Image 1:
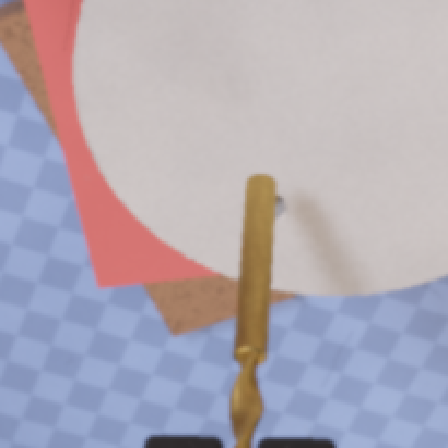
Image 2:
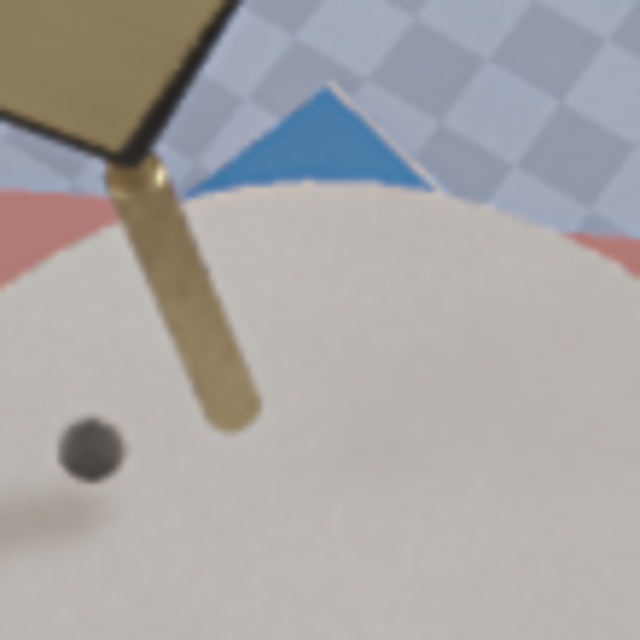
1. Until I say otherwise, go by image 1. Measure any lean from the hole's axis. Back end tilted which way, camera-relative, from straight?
Away from the camera.
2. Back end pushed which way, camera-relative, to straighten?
Toward the camera.
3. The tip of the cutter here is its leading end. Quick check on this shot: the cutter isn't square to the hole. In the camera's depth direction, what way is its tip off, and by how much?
Toward the camera, 13.7°
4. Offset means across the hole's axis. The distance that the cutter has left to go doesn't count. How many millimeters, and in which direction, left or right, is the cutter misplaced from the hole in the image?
0.8 mm, left
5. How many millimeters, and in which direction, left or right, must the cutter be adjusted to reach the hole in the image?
0.8 mm, right
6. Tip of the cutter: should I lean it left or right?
Left.
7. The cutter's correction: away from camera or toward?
Away from the camera.
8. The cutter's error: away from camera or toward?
Toward the camera.
